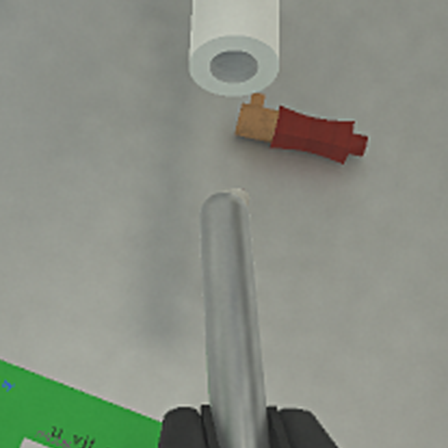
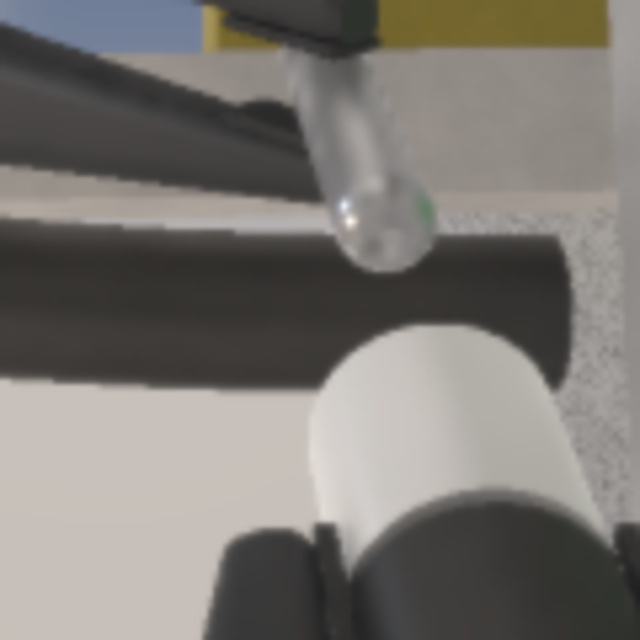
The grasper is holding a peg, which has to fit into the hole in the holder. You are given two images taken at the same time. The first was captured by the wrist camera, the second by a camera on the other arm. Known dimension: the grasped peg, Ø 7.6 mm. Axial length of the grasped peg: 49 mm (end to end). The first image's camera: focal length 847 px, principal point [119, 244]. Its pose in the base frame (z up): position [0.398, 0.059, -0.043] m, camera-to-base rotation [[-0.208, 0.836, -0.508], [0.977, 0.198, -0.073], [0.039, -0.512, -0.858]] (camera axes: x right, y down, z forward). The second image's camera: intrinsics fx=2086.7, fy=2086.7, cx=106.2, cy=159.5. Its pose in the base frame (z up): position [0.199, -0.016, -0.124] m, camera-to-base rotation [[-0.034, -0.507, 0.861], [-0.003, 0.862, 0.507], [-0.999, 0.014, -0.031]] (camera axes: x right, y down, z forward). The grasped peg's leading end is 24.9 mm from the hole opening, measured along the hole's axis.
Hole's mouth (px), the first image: [233, 67]
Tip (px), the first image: [222, 196]
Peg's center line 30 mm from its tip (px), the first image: [236, 385]
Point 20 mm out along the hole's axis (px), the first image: [230, 166]
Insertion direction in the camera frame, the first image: [0.09, -0.87, 0.49]
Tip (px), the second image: [392, 238]
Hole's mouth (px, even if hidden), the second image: [431, 433]
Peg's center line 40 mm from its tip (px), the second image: [331, 80]
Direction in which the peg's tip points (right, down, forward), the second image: [0.00, 0.31, -0.95]
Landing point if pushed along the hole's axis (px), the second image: [448, 418]
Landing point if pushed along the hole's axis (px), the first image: [226, 70]
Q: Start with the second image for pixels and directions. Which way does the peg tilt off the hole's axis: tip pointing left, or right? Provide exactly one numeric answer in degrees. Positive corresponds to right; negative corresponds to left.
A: +1
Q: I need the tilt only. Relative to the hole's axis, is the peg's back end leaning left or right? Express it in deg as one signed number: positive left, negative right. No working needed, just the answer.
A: +1
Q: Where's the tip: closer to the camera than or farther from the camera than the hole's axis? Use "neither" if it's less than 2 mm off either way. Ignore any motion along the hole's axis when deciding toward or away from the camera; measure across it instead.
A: neither
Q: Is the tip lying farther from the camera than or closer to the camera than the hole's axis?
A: Closer
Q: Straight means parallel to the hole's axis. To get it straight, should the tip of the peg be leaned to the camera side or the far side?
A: Lean it 5° to the far side.
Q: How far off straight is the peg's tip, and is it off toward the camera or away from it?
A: 5°, toward the camera
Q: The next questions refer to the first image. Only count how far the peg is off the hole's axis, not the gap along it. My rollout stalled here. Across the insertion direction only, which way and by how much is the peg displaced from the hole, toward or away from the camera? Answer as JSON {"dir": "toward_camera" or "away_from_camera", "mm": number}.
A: {"dir": "away_from_camera", "mm": 1}
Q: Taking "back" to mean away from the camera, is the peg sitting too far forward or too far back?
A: too far back
